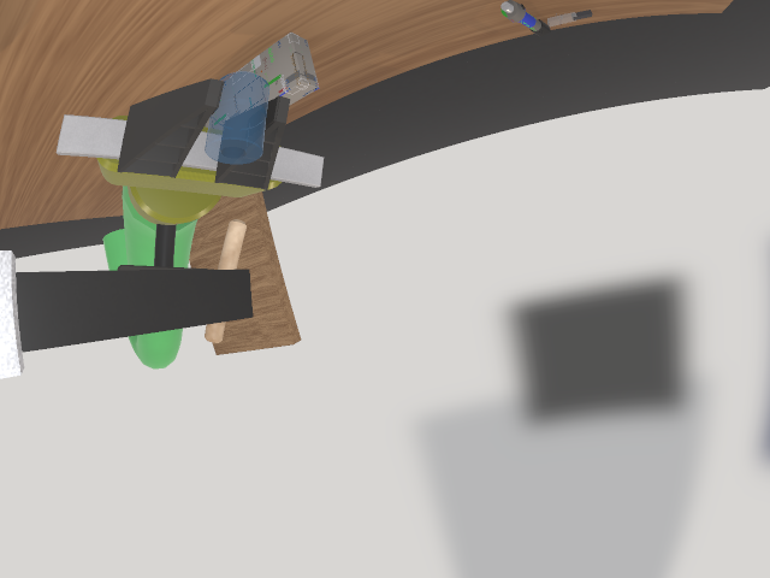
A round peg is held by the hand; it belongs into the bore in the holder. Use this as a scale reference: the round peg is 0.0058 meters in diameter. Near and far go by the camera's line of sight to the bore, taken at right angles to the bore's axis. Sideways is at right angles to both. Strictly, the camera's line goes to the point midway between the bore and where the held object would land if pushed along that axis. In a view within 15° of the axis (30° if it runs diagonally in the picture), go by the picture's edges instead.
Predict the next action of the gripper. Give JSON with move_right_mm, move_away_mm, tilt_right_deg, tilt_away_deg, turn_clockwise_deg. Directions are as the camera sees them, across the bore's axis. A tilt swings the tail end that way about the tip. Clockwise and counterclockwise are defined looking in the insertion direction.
{"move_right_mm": -3.4, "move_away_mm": -19.6, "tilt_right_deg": 12, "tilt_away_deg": -1, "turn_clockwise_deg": 0}

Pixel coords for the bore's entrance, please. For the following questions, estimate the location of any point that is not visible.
[233, 152]

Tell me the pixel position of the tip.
[238, 221]

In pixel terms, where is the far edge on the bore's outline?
[233, 158]

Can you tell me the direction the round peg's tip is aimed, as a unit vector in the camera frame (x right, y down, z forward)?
[0.16, -0.98, 0.15]

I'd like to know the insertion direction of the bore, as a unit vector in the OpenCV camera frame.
[-0.03, -1.00, 0.09]

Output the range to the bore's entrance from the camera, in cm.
10.3 cm

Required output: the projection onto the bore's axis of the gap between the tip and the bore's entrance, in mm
14

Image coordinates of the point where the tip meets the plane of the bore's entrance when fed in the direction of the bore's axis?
[241, 179]

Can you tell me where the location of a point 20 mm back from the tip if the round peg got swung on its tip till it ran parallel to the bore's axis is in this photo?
[236, 284]
